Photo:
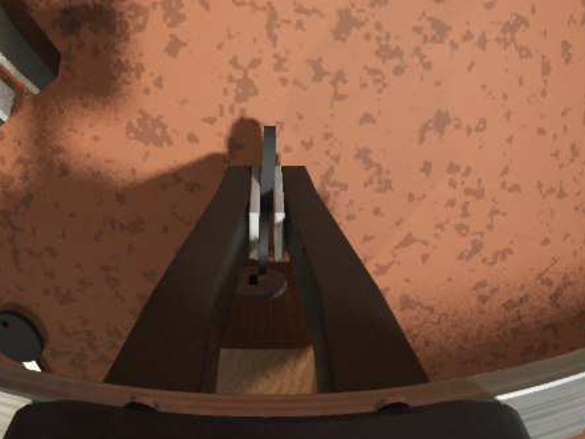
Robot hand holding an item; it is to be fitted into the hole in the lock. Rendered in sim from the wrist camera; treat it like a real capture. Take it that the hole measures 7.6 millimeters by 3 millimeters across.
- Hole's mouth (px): (253, 279)
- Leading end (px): (261, 278)
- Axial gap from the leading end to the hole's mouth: 2 mm
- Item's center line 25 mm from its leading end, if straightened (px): (261, 207)
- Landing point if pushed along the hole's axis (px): (261, 283)
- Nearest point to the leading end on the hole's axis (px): (253, 274)
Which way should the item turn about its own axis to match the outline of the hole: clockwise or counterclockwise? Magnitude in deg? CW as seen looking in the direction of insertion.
Can't tell exactly from this view: somewhere between 5 deg clockwise and 22 deg counterclockwise. A closer look or another angle would help.
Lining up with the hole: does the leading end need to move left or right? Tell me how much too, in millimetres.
3 mm left
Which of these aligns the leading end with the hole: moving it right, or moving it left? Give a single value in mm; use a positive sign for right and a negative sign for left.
-3
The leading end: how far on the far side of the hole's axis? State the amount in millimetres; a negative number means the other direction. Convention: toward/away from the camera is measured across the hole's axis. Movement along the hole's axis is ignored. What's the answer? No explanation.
-3
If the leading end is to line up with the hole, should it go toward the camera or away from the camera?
Away
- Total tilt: 3 deg
